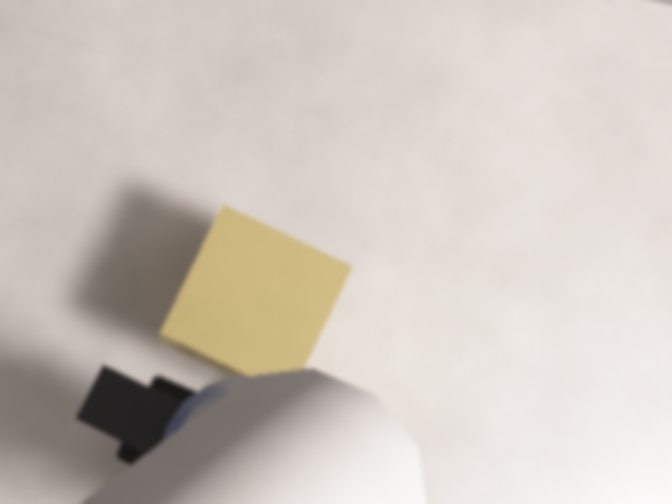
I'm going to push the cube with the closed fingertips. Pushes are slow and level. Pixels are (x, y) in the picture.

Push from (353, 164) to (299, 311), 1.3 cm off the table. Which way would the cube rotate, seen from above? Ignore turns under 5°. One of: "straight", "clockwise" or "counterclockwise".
clockwise
